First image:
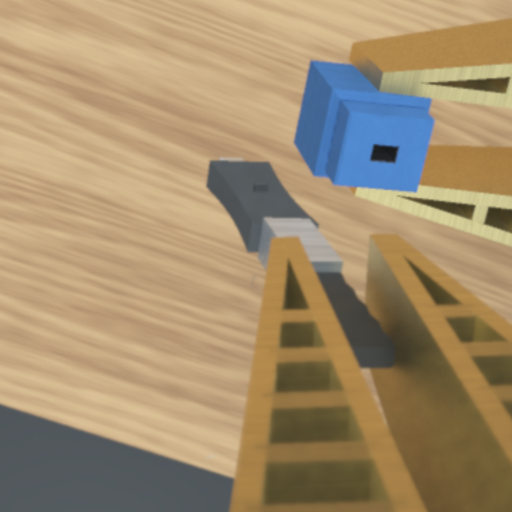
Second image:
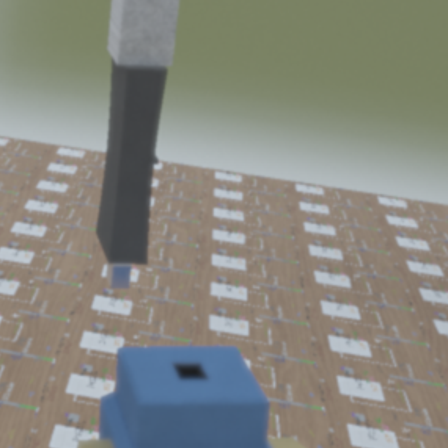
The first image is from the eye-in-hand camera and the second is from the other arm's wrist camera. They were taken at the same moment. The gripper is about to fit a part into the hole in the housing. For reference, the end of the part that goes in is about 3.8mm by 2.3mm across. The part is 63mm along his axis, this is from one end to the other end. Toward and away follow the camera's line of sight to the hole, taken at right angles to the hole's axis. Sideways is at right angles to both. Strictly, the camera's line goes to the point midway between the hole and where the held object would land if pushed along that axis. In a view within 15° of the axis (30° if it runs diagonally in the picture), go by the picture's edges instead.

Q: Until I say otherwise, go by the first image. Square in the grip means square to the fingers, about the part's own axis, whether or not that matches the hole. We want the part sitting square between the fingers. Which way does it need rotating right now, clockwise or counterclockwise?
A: It needs rotating counterclockwise, by 7°.

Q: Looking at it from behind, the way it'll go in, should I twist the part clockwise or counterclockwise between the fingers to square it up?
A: counterclockwise

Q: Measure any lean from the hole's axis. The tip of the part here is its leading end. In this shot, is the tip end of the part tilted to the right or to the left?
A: It's tilted to the left.

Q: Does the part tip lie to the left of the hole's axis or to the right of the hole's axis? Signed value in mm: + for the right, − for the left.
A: -23

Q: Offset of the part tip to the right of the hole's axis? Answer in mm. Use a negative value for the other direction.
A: -23
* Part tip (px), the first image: (230, 163)
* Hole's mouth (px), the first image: (384, 153)
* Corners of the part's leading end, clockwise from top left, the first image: (220, 156), (241, 157), (239, 170), (218, 169)
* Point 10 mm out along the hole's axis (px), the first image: (402, 177)
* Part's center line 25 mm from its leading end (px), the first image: (274, 225)
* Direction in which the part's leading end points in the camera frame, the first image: [-0.17, -0.34, 0.93]
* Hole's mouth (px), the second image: (190, 371)
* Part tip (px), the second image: (117, 283)
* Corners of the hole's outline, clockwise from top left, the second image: (173, 363), (199, 363), (207, 379), (180, 379)
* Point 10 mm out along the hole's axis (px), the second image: (195, 284)
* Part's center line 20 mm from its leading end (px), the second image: (131, 132)
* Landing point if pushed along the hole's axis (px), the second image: (117, 288)
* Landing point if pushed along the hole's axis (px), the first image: (229, 161)
